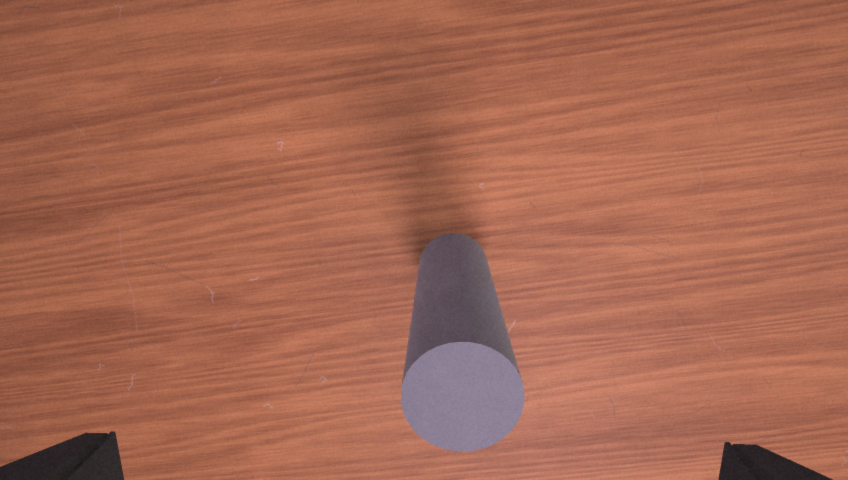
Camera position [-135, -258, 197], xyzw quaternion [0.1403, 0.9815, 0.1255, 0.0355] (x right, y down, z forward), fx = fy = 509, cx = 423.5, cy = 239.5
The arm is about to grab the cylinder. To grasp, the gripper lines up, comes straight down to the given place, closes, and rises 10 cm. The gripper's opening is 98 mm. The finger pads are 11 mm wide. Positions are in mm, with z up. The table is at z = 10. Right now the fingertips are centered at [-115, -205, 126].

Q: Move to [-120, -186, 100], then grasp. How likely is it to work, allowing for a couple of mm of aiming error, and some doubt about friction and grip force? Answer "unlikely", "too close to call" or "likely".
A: too close to call
